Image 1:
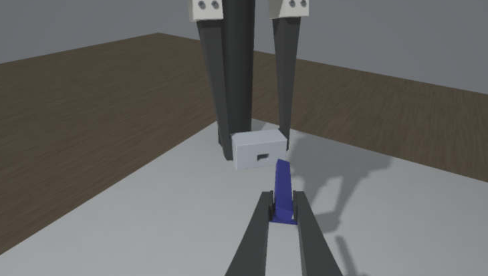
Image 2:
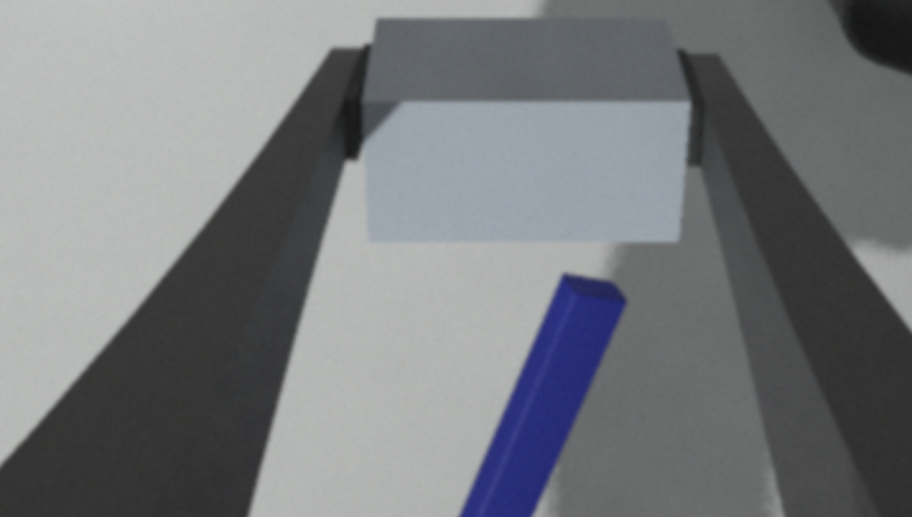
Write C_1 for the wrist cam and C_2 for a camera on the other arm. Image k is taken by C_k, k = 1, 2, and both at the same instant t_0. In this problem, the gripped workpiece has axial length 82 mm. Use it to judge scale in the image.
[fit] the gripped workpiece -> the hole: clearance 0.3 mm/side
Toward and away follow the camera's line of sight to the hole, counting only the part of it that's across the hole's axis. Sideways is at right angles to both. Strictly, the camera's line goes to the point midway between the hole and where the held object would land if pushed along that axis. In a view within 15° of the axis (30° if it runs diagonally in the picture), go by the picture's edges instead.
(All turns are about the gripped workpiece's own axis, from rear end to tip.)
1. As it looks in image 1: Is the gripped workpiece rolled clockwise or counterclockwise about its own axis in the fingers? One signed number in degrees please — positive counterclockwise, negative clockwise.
-19
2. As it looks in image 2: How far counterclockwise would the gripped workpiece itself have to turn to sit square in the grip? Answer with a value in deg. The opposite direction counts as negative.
-19
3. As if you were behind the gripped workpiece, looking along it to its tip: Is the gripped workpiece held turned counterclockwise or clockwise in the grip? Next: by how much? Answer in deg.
Clockwise, 19 deg
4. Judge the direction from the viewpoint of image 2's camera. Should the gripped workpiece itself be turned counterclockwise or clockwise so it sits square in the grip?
Clockwise
